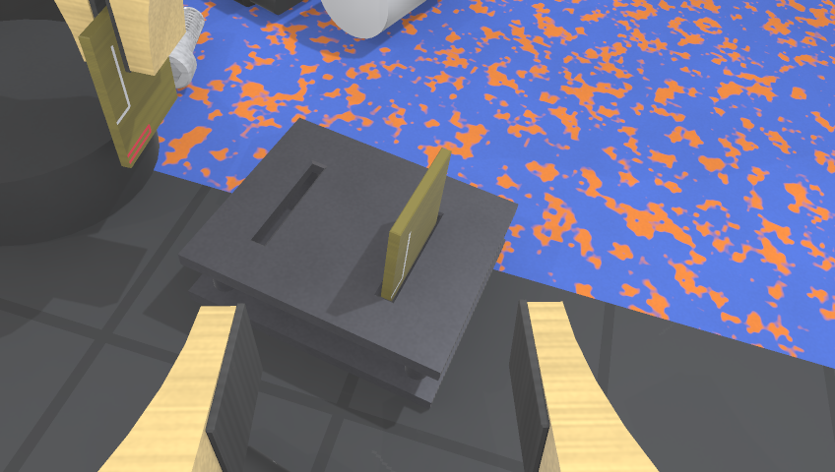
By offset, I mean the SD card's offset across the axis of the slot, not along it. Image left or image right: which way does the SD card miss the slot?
Image left

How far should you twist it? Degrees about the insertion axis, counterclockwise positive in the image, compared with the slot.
-13.6

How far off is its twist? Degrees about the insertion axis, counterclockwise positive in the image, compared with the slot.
+13.6

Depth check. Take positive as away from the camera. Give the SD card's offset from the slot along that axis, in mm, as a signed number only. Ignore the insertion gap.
+25.3
